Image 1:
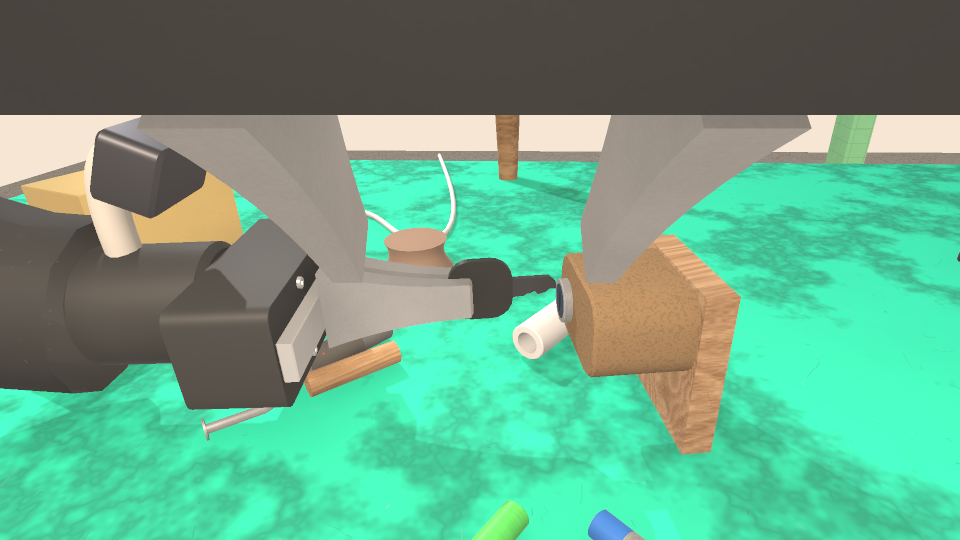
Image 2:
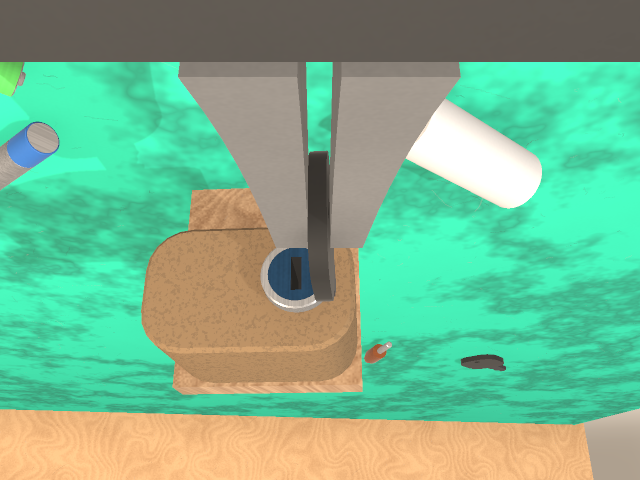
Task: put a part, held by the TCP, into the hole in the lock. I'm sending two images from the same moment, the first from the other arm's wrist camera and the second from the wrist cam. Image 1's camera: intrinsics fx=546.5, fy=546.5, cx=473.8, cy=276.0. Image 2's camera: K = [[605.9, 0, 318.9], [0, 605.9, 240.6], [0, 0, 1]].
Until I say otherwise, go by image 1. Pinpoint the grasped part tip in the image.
(555, 284)
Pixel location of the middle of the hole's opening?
(559, 300)
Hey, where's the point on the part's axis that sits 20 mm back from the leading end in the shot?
(510, 287)
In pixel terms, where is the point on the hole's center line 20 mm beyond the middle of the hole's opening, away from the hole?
(513, 303)
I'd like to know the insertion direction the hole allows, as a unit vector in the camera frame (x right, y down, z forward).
[1.00, -0.06, 0.04]
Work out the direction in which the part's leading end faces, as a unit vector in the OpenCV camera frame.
[1.00, -0.06, 0.04]
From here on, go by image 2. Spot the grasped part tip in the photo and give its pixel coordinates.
(330, 284)
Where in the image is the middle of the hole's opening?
(296, 273)
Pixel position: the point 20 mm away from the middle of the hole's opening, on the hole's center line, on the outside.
(286, 241)
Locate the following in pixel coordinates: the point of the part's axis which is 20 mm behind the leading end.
(326, 252)
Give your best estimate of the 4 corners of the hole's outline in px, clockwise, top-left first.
(291, 257), (301, 256), (301, 289), (290, 289)
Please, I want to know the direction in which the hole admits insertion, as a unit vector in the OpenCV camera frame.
[0.07, 0.42, 0.91]
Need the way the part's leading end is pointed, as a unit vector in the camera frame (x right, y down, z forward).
[0.07, 0.42, 0.91]
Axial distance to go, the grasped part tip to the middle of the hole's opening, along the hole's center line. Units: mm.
0 mm
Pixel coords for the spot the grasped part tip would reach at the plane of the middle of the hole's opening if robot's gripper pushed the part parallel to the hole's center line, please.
(330, 284)
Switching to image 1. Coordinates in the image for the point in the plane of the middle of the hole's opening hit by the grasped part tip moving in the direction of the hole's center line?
(555, 284)
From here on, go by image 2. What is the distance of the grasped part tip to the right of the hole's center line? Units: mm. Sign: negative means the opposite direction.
8
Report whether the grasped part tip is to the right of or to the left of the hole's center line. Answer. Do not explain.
Right
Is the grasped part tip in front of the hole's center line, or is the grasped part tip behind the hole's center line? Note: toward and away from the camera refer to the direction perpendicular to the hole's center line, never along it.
In front
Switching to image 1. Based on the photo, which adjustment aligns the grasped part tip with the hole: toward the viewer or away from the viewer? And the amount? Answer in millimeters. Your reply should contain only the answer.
6 mm toward
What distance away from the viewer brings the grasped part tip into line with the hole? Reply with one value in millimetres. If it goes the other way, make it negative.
-6
